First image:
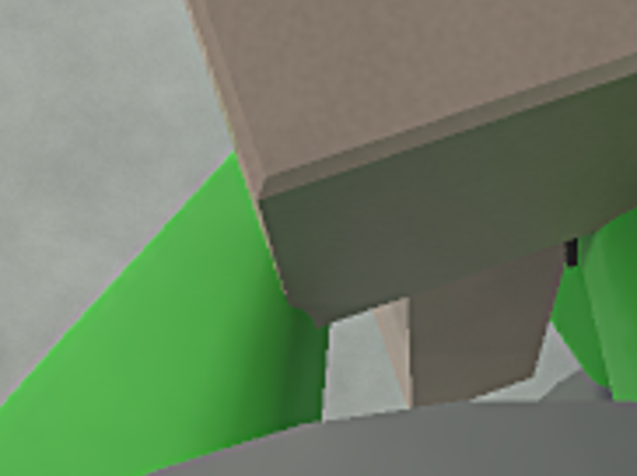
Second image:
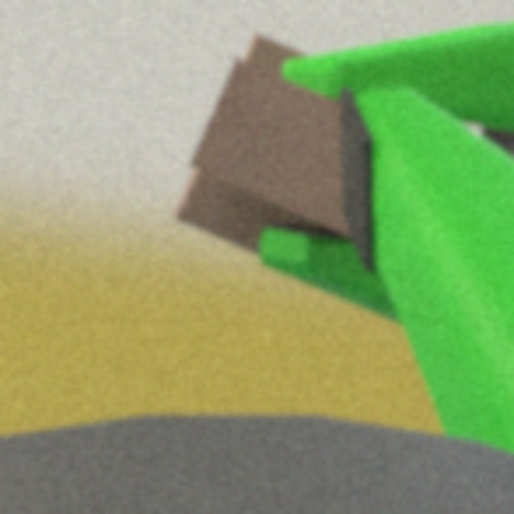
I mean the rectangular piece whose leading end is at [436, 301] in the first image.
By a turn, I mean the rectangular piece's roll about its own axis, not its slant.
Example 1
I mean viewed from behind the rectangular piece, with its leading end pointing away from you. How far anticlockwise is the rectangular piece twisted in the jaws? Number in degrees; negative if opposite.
16
